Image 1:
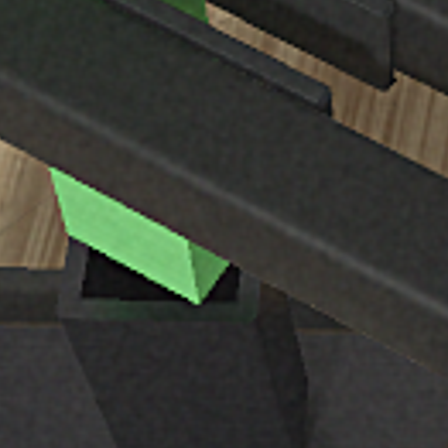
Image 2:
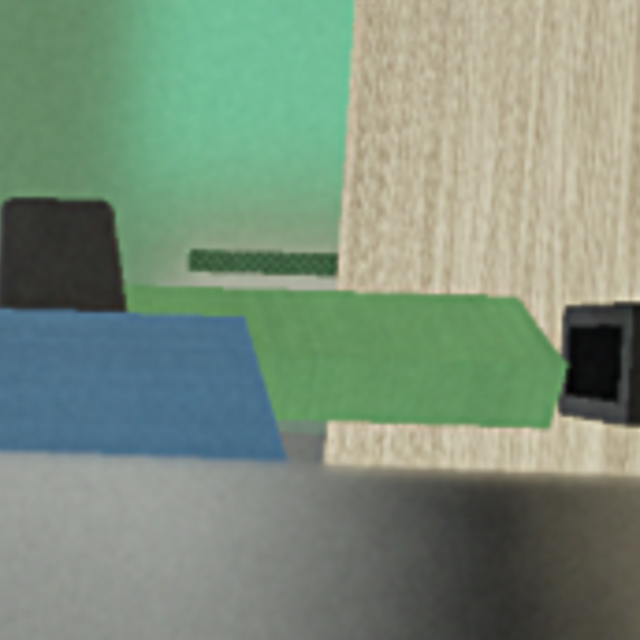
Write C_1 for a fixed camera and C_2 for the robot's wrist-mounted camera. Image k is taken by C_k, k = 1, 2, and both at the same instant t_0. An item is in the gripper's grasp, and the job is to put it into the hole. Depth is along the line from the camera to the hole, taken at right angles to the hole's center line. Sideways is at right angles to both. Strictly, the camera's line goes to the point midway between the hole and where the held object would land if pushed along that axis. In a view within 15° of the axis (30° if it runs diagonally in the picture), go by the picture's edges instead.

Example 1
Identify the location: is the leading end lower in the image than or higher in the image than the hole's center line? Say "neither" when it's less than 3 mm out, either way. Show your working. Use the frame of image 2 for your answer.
Leading end at (533, 360), hole at (592, 362)
Gap along the axis ≈ 5.1 mm
Pushed straight in, it lands at (592, 362)
Its miss has a component of 0.6 px toward the bottom of the picture
Scale that way ≈ 10.94 px/mm
Offset = 0.6 / 10.94 = 0.1 mm
=> neither
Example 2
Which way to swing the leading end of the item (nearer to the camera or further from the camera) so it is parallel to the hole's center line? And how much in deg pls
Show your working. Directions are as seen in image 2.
If it were straight, the item would be seen about 74° from end-on
It's seen about 70° from end-on
Its back end leans 74 - 70 = 4° nearer to the camera, so its leading end points further from the camera
=> 4° nearer
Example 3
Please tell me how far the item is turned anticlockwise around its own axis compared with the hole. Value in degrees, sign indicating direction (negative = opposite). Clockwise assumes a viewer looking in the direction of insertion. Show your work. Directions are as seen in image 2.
Across its leading end, its midline runs from (526, 391) to (541, 328)
Matched to the hole, that would run from (532, 395) to (535, 324)
So it's rolled about 27° clockwise
=> -27
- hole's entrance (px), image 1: (163, 267)
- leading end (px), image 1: (154, 240)
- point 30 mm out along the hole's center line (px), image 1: (102, 90)
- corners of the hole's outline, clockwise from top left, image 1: (91, 231), (245, 235), (236, 302), (79, 299)
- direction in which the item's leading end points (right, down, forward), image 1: [-0.07, 0.54, 0.84]
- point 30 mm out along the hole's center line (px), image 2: (257, 348)
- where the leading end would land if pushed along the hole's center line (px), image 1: (163, 267)
